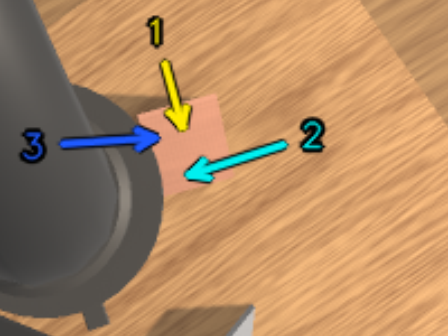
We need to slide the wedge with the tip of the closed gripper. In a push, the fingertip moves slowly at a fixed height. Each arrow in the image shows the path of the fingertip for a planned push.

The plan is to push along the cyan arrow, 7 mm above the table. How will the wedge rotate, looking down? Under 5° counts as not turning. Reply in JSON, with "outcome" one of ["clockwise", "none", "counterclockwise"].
{"outcome": "clockwise"}
